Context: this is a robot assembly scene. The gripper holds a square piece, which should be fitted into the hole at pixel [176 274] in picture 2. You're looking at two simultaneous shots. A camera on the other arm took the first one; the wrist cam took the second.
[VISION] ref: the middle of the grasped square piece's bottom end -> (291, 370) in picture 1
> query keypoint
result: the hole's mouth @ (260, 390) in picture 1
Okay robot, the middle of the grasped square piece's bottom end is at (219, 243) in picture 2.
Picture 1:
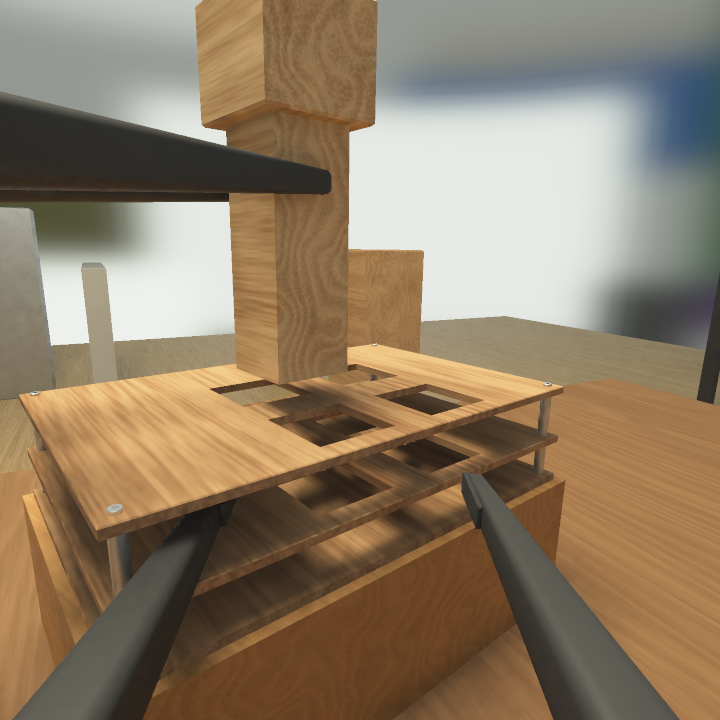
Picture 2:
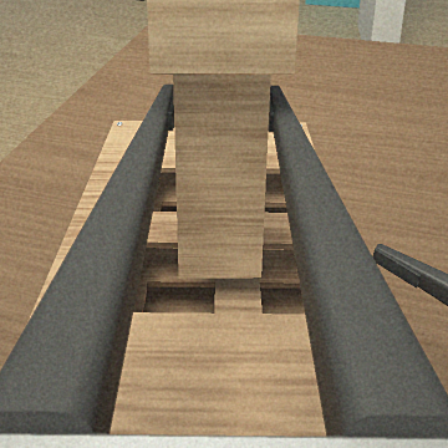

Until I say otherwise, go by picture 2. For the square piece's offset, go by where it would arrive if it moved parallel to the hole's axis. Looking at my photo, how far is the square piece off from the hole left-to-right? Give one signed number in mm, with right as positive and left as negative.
+19.2 mm

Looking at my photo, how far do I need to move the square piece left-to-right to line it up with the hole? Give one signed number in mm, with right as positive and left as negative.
-19.2 mm

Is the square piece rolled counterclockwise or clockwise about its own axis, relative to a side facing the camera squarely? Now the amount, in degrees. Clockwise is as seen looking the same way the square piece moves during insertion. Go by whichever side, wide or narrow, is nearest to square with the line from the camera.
1.1 deg counterclockwise

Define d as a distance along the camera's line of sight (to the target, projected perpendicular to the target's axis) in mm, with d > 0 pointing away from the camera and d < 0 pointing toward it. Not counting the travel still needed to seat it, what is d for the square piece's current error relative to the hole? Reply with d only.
3.7

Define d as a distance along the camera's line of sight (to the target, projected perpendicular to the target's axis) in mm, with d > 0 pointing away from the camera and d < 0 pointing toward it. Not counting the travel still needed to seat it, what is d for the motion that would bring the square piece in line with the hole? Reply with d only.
-3.7

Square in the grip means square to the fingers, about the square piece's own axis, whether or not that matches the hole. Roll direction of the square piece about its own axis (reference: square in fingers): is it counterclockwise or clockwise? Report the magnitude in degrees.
1.2 deg counterclockwise

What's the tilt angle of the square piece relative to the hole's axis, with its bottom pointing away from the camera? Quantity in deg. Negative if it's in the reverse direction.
0.0

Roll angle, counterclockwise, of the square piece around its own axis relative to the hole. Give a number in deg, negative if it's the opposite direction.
1.2

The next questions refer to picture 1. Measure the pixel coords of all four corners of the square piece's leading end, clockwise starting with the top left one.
(236, 368), (301, 358), (347, 371), (278, 384)

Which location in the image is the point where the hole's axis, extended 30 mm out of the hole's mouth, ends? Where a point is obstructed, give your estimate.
(258, 325)

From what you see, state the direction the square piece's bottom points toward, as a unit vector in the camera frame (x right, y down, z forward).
[-0.01, 0.97, 0.24]

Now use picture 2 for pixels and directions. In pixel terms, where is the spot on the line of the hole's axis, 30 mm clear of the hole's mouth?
(175, 221)

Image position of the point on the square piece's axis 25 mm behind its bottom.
(220, 197)

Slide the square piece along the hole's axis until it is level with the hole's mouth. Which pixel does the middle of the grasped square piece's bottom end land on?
(219, 265)

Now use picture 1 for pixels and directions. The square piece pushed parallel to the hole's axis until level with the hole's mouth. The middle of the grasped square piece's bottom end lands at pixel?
(291, 398)

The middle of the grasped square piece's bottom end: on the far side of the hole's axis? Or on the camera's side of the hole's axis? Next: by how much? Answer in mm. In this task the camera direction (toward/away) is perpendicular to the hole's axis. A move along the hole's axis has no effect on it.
13.9 mm to the camera's side

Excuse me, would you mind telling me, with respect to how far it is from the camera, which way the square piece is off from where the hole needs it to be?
Too near the camera
